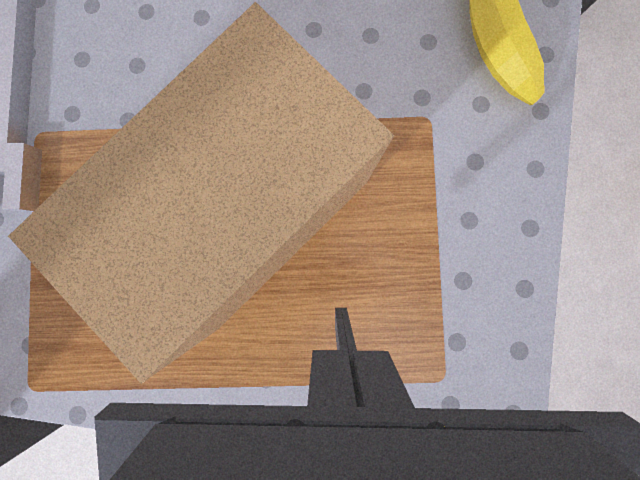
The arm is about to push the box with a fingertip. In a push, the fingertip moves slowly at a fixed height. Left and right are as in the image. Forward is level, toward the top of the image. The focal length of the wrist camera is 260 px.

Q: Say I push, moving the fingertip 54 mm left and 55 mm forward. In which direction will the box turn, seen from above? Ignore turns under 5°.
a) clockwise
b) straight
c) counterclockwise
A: b

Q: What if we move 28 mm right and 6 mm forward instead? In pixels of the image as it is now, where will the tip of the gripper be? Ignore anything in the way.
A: (385, 306)

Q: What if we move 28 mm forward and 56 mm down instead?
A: (336, 266)
